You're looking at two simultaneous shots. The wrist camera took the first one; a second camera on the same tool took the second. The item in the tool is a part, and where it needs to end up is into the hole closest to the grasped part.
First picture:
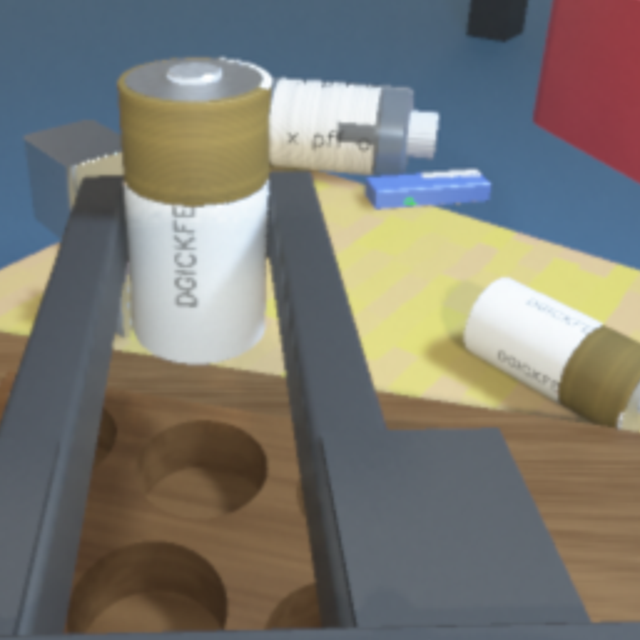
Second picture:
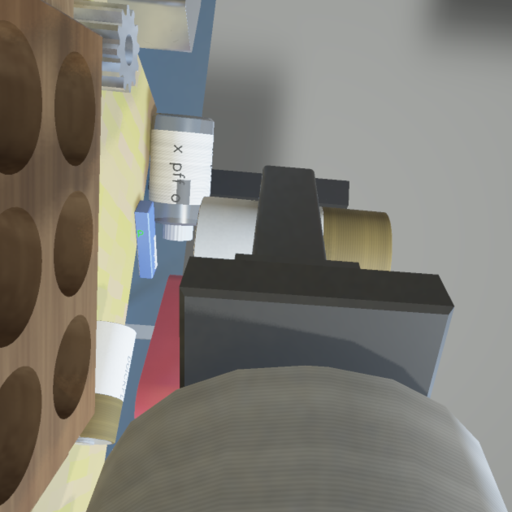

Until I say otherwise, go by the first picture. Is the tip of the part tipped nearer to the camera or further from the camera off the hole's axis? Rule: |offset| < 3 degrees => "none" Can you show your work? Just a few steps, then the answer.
If it were straight, the part would be seen about 55° from end-on
It's seen about 55° from end-on
Its back end leans 55 - 55 = 0°
Answer: none
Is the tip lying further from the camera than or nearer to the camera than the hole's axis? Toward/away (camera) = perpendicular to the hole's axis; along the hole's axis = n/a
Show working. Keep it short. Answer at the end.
The first picture: tip at (199, 324), hole at (202, 465)
The second picture: tip at (199, 243), hole at (75, 243)
Let g be the gap along the axis, d the offset away from the first picture's camera, and s the offset to the right in the first picture
s ≈ 0.3 mm
In the first picture it looks 26.4 mm out along the axis: 0.71 g + 0.7 d = 26.4
In the second picture it looks 31.2 mm out along the axis: 0.94 g + 0.29 d + 0.16 s = 31.2
Solving: g = 31.3 mm, d = 6.0 mm
Answer: further
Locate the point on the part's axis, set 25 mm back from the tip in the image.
(197, 210)
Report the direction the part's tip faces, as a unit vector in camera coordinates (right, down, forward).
[0.01, 0.90, 0.45]
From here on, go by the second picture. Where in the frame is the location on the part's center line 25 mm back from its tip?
(291, 251)
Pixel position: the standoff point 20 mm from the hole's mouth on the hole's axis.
(153, 249)
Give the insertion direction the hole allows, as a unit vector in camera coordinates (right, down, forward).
[-1.00, -0.08, -0.05]
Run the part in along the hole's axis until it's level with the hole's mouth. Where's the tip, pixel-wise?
(83, 234)
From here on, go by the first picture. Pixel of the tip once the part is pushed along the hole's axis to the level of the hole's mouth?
(202, 445)
